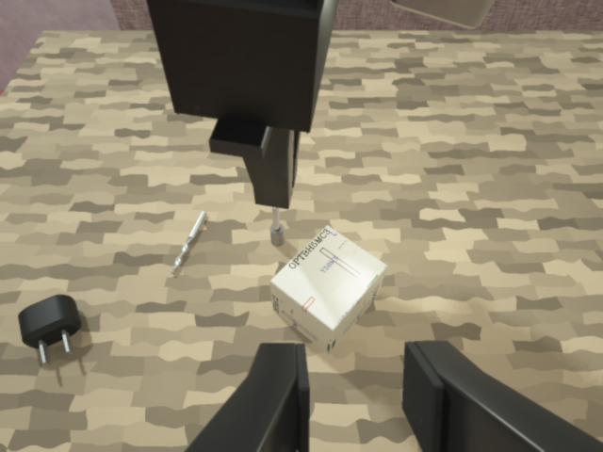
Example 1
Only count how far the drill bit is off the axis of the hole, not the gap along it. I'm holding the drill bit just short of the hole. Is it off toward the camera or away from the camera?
It's off toward the camera.
